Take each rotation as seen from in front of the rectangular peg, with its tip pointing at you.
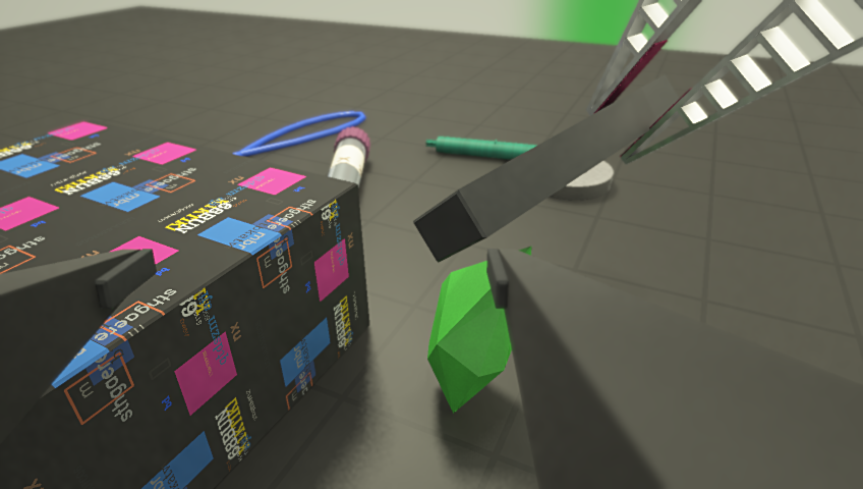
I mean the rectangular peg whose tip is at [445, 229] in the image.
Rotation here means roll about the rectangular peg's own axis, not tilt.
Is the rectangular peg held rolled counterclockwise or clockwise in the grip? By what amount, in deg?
clockwise, 12°
